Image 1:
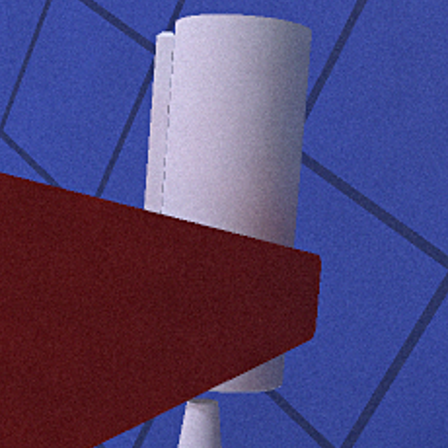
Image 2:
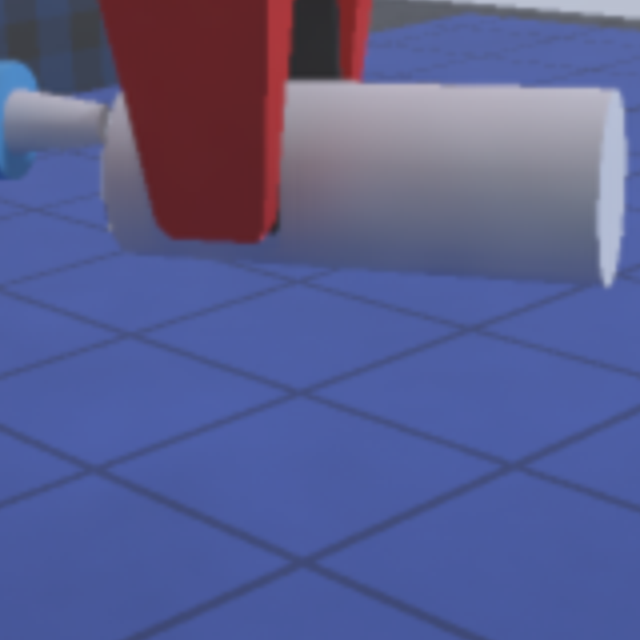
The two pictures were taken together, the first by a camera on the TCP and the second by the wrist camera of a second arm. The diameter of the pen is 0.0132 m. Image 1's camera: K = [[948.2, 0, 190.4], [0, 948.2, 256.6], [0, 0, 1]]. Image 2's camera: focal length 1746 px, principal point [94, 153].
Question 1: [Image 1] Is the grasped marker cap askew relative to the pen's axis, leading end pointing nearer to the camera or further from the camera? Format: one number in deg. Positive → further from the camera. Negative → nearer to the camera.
+1
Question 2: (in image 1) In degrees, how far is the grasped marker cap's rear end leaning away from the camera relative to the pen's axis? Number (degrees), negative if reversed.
-1
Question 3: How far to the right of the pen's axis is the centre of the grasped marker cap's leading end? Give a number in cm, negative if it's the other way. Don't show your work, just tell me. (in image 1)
+0.2
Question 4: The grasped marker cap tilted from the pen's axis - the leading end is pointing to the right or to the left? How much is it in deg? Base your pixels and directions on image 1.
Left, 1°
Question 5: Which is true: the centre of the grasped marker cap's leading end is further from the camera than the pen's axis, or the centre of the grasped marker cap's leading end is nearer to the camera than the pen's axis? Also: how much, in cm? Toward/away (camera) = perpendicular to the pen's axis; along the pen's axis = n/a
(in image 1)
Further, 0.5 cm
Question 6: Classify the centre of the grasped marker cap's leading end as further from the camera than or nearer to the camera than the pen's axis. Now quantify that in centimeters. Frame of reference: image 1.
Further, 0.5 cm
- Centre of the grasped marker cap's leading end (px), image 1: [216, 378]
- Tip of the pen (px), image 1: [202, 401]
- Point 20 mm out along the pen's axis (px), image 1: [212, 245]
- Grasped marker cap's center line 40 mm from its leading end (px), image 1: [239, 76]
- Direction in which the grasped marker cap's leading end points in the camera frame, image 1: [-0.08, 0.99, 0.07]
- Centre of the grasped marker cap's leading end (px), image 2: [135, 166]
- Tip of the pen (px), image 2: [105, 124]
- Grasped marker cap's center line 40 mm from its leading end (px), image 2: [542, 185]
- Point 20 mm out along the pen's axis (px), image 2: [301, 130]
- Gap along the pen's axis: 0.2 cm
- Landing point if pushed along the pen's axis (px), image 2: [115, 165]
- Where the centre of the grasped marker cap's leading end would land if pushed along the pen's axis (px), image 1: [215, 394]
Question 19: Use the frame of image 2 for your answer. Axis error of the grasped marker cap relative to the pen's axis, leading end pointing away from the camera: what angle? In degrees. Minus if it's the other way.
+1
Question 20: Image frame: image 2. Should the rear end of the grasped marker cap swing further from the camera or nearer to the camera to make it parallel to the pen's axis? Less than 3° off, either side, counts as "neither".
neither
